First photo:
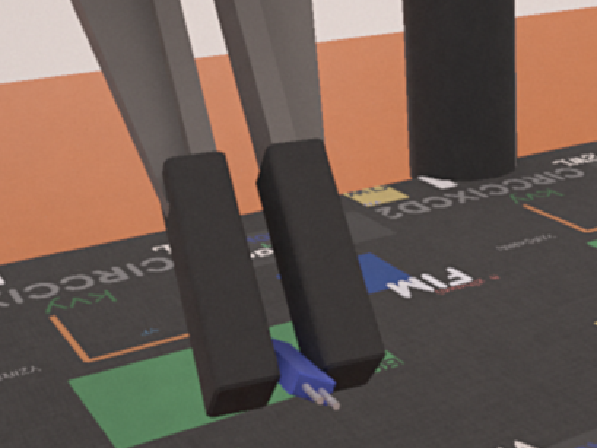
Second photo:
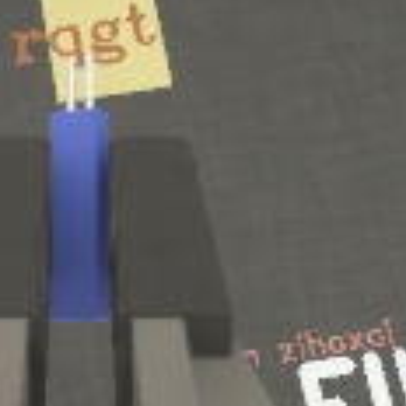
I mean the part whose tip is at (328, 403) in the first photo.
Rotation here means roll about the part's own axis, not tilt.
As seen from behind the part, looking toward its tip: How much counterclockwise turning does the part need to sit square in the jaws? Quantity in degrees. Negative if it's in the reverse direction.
-28
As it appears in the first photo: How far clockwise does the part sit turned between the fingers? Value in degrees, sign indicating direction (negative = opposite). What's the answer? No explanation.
+28
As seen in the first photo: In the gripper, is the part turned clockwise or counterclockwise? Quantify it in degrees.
clockwise, 28°
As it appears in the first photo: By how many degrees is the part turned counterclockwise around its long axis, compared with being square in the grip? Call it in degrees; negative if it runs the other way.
-28
